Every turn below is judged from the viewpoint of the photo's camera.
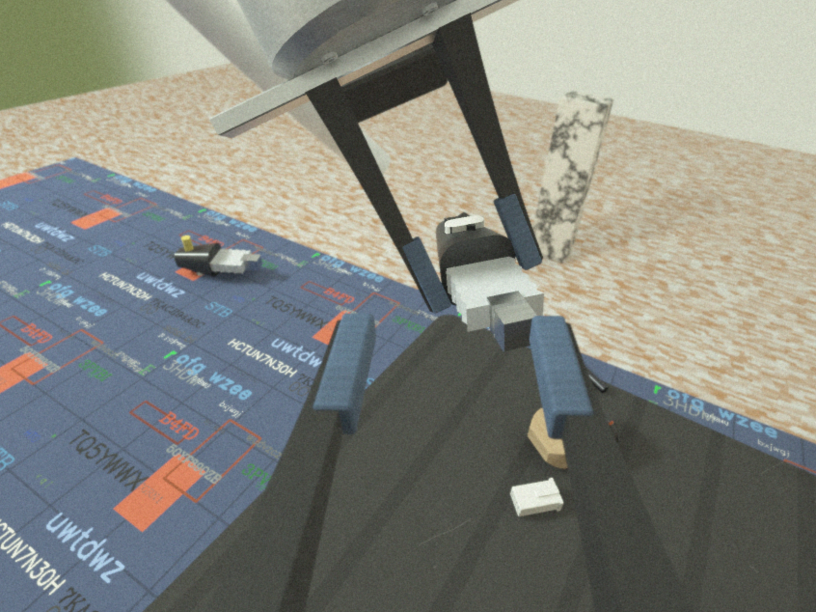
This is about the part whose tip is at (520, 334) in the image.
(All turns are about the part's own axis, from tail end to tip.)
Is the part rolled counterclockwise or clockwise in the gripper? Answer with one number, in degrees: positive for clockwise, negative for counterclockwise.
17
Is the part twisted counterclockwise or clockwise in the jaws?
clockwise
